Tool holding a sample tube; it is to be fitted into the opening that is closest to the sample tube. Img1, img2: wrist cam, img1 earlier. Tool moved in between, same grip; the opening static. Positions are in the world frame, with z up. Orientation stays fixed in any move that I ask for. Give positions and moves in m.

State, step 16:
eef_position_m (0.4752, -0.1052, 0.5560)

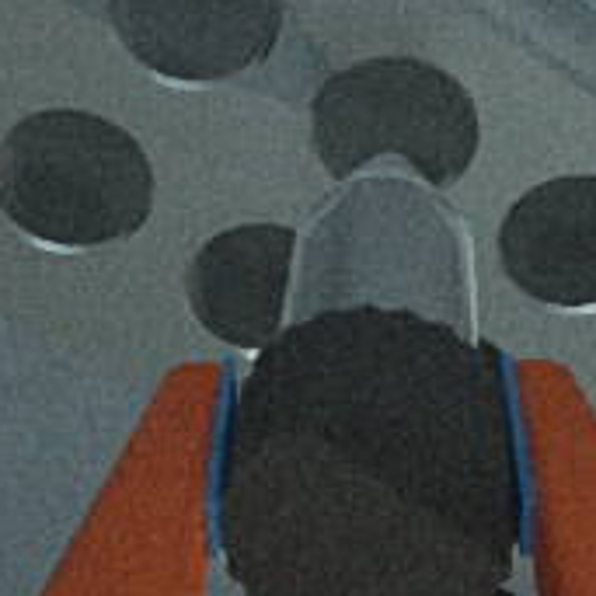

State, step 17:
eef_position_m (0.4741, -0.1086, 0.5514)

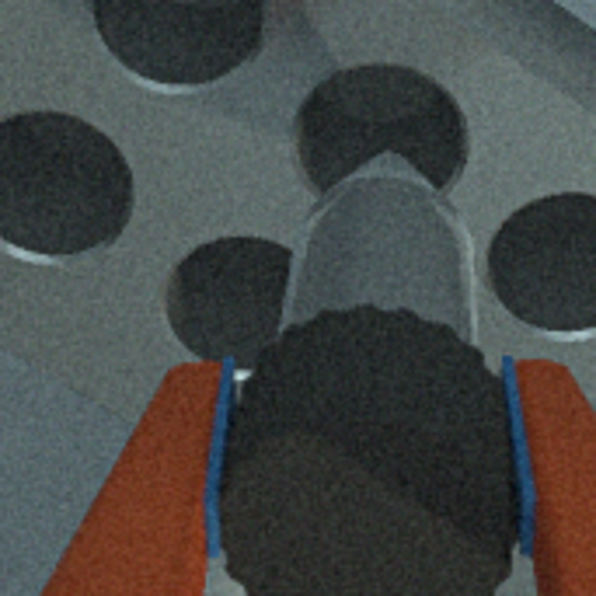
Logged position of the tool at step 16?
(0.4752, -0.1052, 0.5560)
